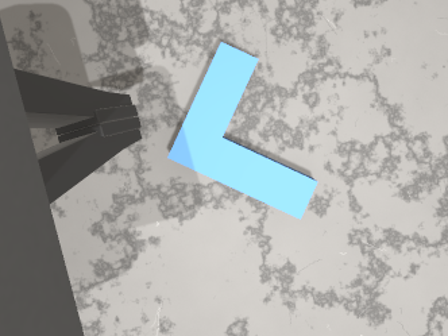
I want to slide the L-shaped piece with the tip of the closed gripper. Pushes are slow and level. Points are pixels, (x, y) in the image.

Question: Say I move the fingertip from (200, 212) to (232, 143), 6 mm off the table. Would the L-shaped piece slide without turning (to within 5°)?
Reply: Yes

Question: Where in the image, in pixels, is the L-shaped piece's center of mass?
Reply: (234, 139)

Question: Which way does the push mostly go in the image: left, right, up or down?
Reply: up
